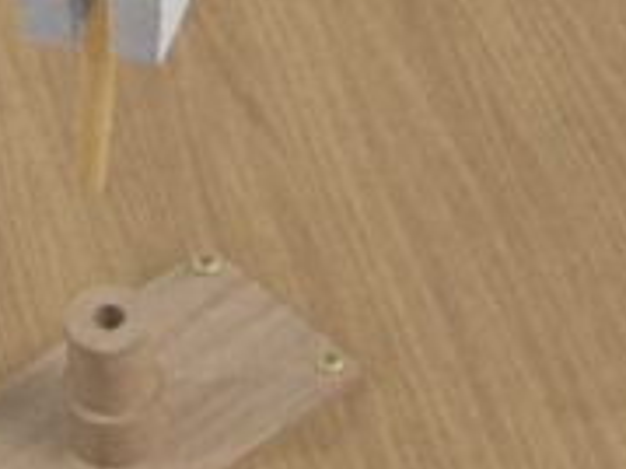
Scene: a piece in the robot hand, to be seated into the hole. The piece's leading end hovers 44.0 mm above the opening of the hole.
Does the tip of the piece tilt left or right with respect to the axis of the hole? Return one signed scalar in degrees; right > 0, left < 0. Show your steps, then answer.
Tip at [89, 180]
30 mm back along its center line: [98, 62]
If it were straight, that would be at [82, 58]
The difference has a component of 16.0 px right
At about 5.51 px/mm, that's 16.0 / 5.51 = 2.9 mm
Its back end leans asin(2.9 / 30) = 6° that way, so its tip points left
So: -6

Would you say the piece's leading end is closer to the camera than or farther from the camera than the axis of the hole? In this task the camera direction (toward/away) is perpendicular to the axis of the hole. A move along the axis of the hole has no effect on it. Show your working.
Tip at [89, 180], hole at [108, 316]
Gap along the axis ≈ 44.0 mm
Pushed straight in, it lands at [97, 339]
Its miss has a component of 21.7 px closer to the camera
Scale that way ≈ 3.61 px/mm
Offset = 21.7 / 3.61 = 6.0 mm
So: closer

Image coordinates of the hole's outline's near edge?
[109, 330]

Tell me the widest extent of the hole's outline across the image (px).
35 px

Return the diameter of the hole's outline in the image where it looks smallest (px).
26 px

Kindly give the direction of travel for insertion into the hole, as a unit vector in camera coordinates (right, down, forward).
[0.05, 0.53, 0.85]

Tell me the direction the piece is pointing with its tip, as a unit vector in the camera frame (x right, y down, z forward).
[-0.05, 0.51, 0.86]
